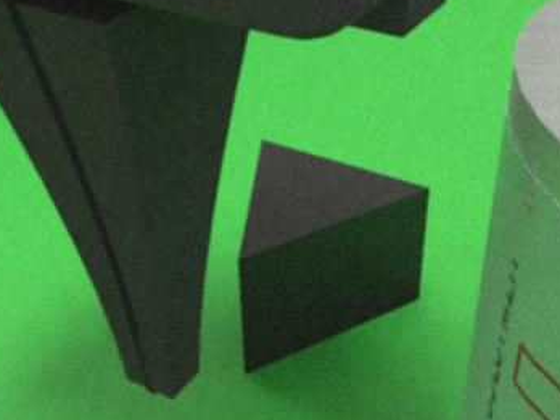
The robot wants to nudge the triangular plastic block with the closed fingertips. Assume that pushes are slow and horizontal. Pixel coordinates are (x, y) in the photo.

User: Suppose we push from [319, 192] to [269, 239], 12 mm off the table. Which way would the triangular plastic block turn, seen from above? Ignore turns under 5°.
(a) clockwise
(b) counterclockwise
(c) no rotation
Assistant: b
